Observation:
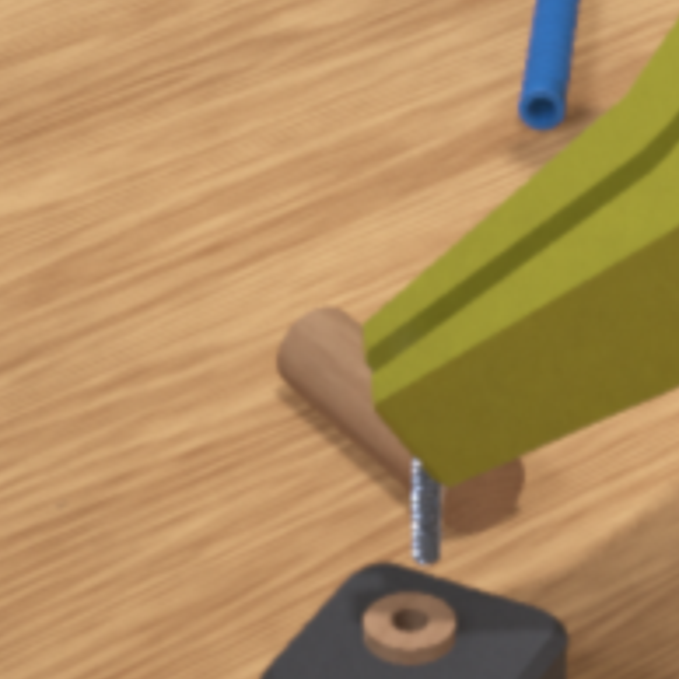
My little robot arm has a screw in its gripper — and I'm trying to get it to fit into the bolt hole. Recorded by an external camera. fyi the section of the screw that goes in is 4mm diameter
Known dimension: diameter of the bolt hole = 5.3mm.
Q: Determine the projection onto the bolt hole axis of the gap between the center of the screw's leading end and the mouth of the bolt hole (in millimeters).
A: 8.6 mm
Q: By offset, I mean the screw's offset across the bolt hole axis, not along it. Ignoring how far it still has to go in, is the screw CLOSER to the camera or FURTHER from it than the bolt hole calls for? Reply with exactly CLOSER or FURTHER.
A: FURTHER
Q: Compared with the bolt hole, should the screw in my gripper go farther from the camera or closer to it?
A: It should go closer to the camera.
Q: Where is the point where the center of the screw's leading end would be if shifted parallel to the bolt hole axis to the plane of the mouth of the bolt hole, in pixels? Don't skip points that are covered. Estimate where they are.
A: (426, 611)
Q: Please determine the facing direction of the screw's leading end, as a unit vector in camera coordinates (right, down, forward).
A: [0.00, 0.90, 0.43]
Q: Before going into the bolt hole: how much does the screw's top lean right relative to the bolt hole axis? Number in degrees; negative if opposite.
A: 0
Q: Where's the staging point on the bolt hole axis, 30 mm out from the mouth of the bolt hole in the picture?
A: (410, 431)
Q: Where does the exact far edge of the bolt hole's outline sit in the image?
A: (409, 608)
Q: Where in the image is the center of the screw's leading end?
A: (426, 557)
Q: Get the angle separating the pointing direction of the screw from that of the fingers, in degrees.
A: 56°
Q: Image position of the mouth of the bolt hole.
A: (409, 620)
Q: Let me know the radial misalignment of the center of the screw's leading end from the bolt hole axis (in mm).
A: 3.1 mm
